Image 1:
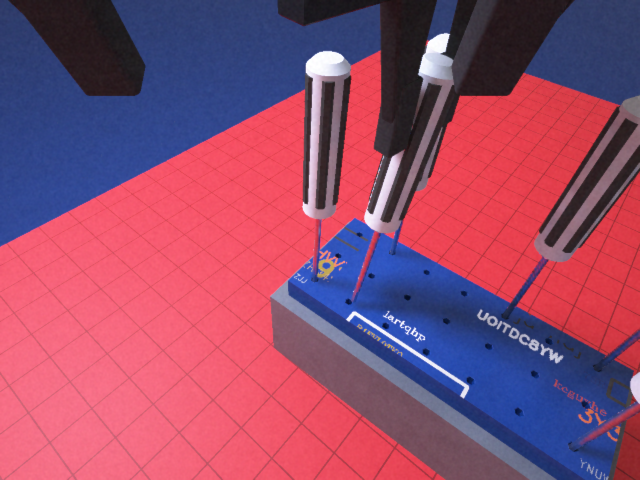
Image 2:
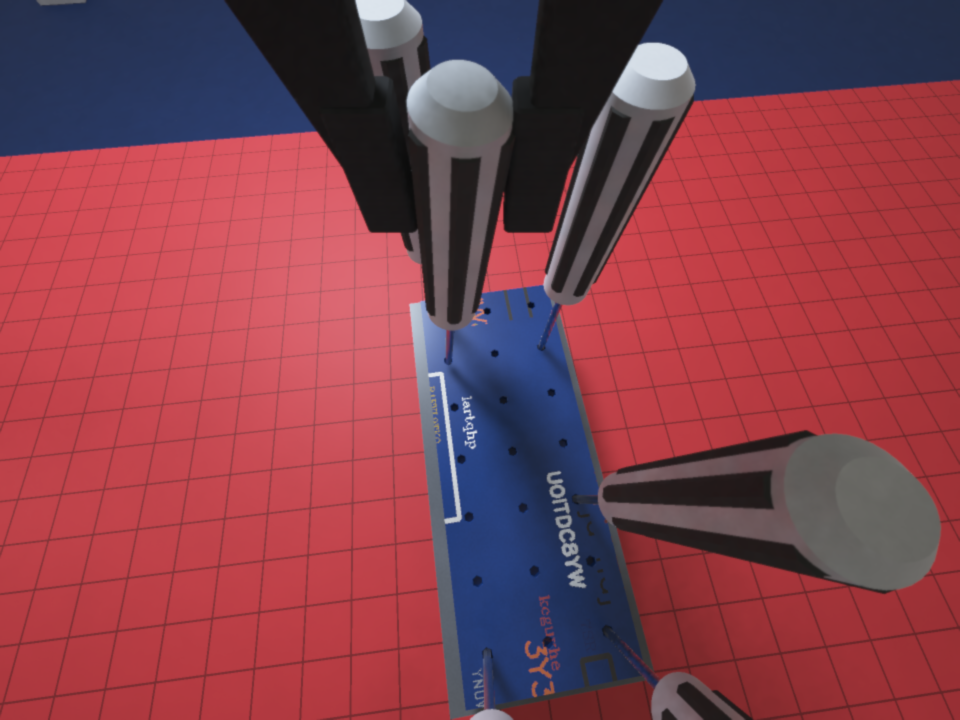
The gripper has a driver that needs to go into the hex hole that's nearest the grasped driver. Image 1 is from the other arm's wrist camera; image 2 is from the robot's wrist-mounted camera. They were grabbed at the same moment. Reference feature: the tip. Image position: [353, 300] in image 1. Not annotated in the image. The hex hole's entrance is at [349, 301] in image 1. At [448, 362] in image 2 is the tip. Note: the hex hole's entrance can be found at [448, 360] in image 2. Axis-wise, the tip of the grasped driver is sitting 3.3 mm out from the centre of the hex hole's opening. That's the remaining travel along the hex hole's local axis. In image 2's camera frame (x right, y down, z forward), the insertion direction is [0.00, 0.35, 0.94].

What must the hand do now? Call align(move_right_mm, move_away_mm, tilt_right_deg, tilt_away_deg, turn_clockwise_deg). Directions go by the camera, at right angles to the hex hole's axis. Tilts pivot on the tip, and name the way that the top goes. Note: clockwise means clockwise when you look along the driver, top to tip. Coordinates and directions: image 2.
align(0.1, 2.5, -5, 4, -9)
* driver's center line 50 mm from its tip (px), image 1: [375, 237]
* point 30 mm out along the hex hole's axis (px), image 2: [442, 335]
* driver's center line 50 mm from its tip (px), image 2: [450, 321]
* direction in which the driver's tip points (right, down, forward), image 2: [-0.10, 0.30, 0.95]
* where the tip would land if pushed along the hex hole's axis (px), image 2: [449, 364]
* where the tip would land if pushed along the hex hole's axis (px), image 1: [352, 303]
